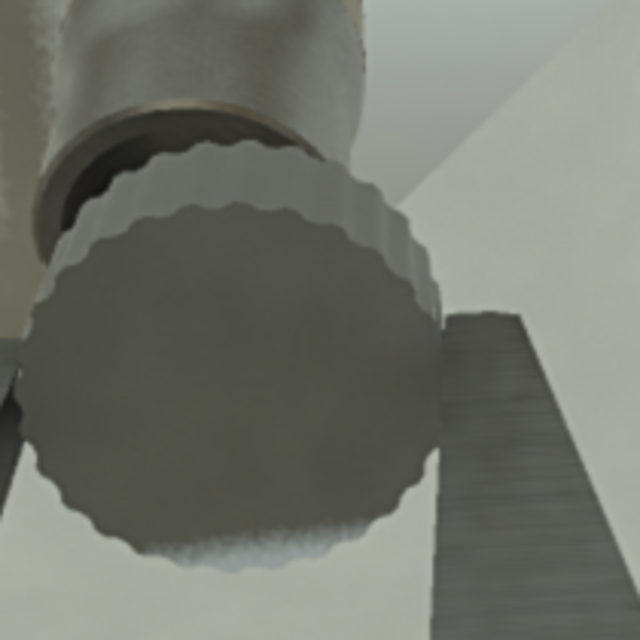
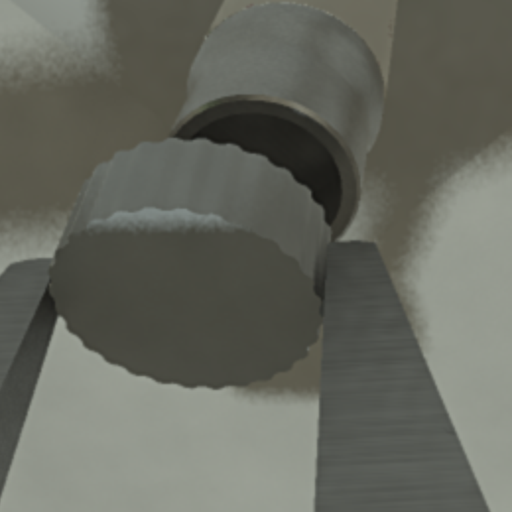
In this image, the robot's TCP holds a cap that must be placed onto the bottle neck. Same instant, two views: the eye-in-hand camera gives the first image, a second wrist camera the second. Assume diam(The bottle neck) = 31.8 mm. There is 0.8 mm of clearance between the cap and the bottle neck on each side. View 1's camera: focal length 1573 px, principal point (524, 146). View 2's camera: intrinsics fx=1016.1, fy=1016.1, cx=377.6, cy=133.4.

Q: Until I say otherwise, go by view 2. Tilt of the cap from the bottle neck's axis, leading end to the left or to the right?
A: left
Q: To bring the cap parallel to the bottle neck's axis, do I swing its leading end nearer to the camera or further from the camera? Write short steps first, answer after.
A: Leading end at (204, 235)
10 mm back along its center line: (190, 288)
If it were straight, that would be at (188, 277)
The difference has a component of 10.1 px further from the camera
At about 5.73 px/mm, that's 10.1 / 5.73 = 1.8 mm
Its back end leans asin(1.8 / 10) = 10° that way, so its leading end points nearer to the camera
Final answer: further
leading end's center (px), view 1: (244, 321)
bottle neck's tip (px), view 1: (194, 236)
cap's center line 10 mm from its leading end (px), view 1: (237, 377)
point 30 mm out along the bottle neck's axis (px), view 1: (169, 448)
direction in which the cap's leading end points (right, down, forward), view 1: [-0.10, -0.39, 0.92]
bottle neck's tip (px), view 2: (259, 186)
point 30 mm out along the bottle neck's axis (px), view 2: (220, 310)
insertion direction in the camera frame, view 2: [0.06, -0.49, 0.87]
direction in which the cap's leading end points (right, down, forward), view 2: [0.06, -0.64, 0.76]
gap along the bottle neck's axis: 13.8 mm
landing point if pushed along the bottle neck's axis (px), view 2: (223, 184)
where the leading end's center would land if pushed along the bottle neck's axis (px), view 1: (250, 234)
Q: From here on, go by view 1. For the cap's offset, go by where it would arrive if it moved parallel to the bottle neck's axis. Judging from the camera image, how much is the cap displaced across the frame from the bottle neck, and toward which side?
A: 5.6 mm toward the right
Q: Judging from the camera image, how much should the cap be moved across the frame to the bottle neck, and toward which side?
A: 5.6 mm toward the left
